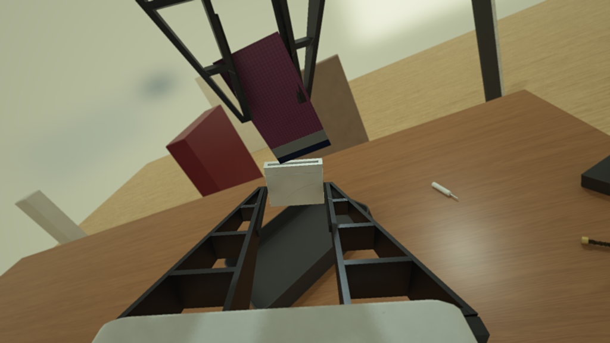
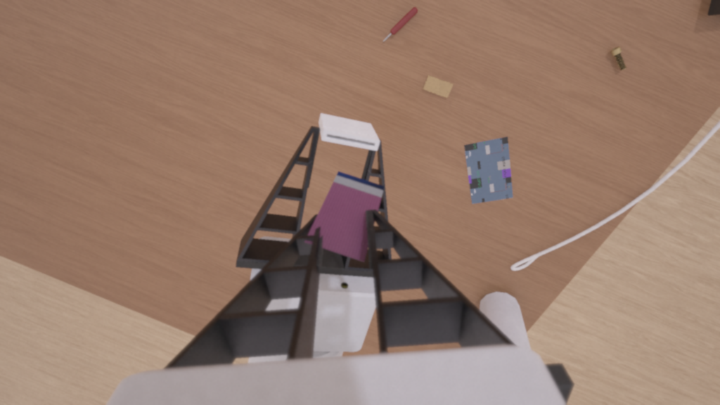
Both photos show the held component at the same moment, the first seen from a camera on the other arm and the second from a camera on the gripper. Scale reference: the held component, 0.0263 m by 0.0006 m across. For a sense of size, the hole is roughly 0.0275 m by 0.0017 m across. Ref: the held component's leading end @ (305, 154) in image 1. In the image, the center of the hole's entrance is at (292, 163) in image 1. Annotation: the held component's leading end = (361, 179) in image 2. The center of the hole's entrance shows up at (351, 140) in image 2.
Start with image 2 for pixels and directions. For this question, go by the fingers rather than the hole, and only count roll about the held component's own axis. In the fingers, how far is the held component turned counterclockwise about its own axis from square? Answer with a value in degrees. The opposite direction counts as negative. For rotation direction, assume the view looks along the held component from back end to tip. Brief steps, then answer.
Across its tip, its midline runs from (339, 171) to (383, 186)
Square in the fingers, that would run from (338, 177) to (384, 180)
So it's rolled about 18° clockwise
Answer: -18
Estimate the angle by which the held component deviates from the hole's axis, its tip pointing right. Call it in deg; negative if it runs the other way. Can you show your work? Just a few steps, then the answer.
Tip at (361, 179)
50 mm back along its center line: (337, 243)
If it were straight, that would be at (380, 236)
The difference has a component of 43.8 px left
At about 2.35 px/mm, that's 43.8 / 2.35 = 18.6 mm
Its back end leans asin(18.6 / 50) = 22° that way, so its tip points right
Answer: 22
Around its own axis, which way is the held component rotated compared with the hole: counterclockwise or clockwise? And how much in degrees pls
counterclockwise, 1 degree
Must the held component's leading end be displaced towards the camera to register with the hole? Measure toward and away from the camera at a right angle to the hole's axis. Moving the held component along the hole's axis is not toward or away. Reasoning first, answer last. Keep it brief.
Image 2: tip at (361, 179), hole at (351, 140)
Image 1: tip at (305, 154), hole at (292, 163)
Let g be the gap along the axis, d the offset away from image 2's camera, and s the offset to the right in image 2
s ≈ -1.6 mm
In image 2 it looks 21.1 mm out along the axis: 0.41 g + 0.91 d + 0.01 s = 21.1
In image 1 it looks 3.4 mm out along the axis: 0.85 g - 0.47 d + 0.24 s = 3.4
Solving: g = 13.8 mm, d = 17.0 mm
Answer: yes
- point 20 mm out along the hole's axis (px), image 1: (289, 129)
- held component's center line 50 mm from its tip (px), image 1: (251, 59)
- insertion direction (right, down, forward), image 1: [0.08, 0.83, 0.55]
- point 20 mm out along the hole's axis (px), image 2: (356, 156)
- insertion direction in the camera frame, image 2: [-0.16, -0.54, 0.83]
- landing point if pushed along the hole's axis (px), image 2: (357, 167)
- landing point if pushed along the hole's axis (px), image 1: (307, 178)
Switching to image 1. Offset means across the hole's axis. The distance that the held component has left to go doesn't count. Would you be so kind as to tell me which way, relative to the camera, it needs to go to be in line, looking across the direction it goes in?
Away from the camera
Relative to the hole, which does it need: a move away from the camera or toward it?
away
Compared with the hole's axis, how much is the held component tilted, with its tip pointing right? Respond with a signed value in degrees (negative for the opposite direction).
20
